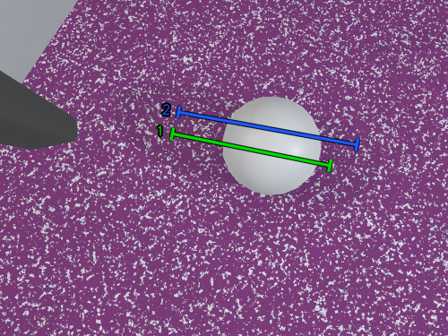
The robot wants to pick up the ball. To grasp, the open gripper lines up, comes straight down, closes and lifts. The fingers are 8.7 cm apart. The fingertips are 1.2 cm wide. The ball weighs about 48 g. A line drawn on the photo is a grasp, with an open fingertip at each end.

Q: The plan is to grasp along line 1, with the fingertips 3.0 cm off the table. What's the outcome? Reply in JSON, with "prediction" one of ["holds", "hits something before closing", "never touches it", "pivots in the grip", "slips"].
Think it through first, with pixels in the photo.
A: Open fingertips: [172, 133] and [329, 165]
Way in: clear.
The fingers overlap it by 2.4 cm from their tips.
Width at the pads: 5.2 cm
Once gripped, the pads press on it about 10° from head-on.
Weight: about 48 g
Center of mass: [271, 146], 0.5 cm horizontally from the middle of where it's gripped
The pads can hold that.
Answer: {"prediction": "holds"}
